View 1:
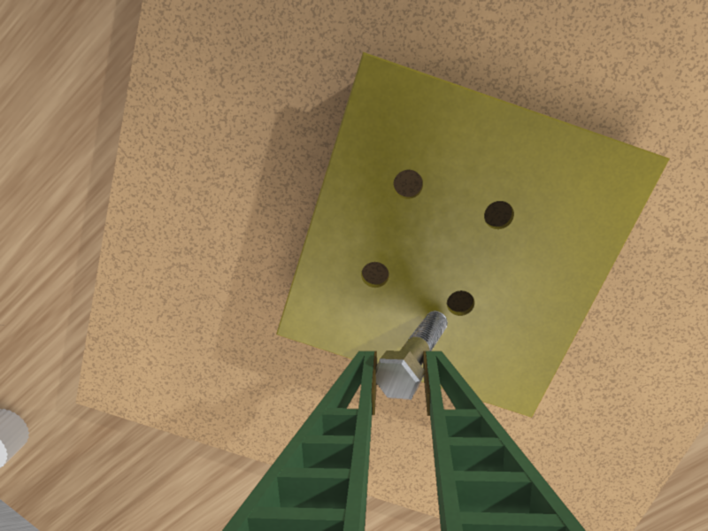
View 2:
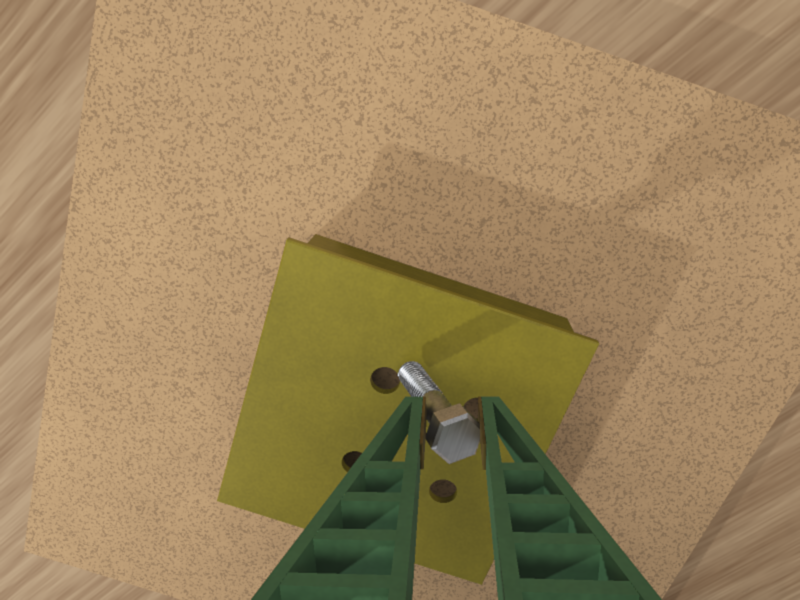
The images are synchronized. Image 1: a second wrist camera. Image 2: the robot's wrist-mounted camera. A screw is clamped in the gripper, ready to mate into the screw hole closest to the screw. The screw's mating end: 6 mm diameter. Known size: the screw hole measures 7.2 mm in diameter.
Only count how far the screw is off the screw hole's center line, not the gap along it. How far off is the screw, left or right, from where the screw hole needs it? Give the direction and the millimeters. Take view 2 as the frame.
5 mm right

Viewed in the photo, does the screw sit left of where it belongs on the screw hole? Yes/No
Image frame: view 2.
No

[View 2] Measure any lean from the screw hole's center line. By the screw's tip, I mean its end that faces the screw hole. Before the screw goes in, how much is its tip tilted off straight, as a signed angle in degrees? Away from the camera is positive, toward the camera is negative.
+4°

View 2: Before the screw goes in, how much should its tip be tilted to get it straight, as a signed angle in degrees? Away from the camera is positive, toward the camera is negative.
-4°

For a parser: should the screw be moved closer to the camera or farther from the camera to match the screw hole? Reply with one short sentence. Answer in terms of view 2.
It should be moved farther from the camera.

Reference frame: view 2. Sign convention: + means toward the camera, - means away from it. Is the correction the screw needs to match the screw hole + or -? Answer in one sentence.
The correction is -.

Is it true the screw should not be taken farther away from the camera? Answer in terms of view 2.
No

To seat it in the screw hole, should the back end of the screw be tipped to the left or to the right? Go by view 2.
left

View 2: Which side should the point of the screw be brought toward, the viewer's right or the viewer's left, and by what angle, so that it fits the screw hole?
The viewer's right, 21°

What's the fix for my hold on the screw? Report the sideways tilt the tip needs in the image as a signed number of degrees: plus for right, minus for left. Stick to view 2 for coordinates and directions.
21°
